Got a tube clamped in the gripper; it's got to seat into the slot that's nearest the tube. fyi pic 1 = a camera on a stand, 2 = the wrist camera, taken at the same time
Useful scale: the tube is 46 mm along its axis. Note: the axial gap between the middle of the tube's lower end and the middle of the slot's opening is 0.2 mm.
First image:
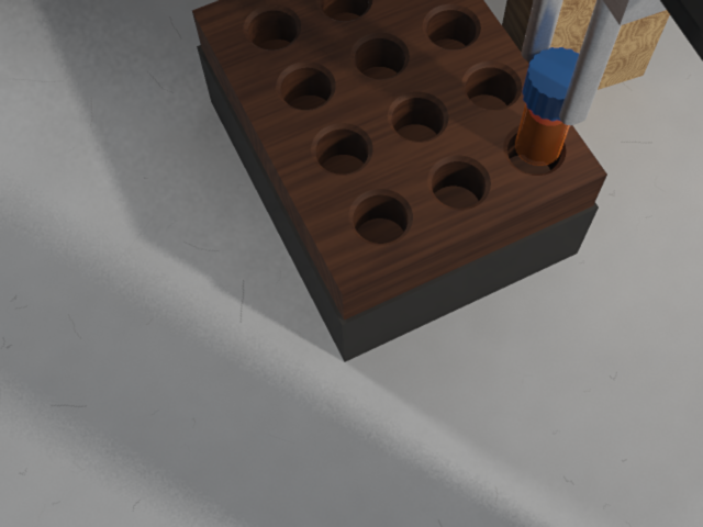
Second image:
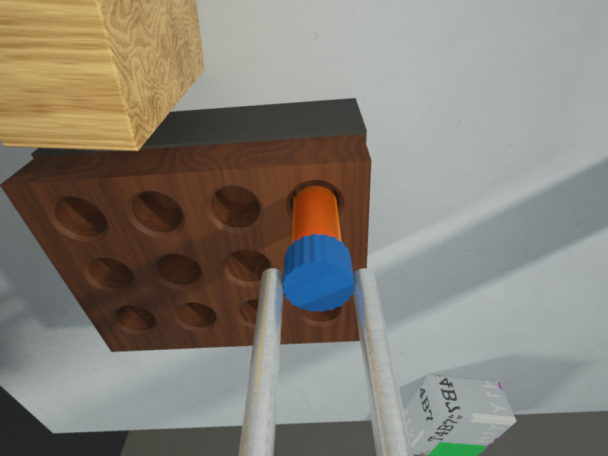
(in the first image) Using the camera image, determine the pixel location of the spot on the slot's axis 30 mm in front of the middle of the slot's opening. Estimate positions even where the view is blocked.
(548, 102)

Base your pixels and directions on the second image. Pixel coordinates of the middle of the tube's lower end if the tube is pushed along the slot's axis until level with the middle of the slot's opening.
(314, 203)

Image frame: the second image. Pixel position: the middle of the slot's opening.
(315, 205)

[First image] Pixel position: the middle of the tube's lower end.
(537, 147)

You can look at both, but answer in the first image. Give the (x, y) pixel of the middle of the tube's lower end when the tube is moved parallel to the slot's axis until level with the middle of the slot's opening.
(537, 147)

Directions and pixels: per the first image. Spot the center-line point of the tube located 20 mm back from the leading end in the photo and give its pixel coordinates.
(546, 117)

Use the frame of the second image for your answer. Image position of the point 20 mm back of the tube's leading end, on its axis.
(316, 234)

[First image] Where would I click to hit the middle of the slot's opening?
(534, 148)

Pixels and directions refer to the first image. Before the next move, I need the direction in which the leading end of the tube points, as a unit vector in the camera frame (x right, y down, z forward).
[0.02, 0.43, 0.90]

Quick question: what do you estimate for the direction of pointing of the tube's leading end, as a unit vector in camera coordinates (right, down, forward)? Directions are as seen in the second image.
[0.00, -0.61, 0.79]

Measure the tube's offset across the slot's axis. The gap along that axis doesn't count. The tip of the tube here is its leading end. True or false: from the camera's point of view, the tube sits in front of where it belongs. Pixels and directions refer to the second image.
True

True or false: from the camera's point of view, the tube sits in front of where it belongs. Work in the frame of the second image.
True

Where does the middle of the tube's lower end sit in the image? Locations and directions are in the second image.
(314, 203)
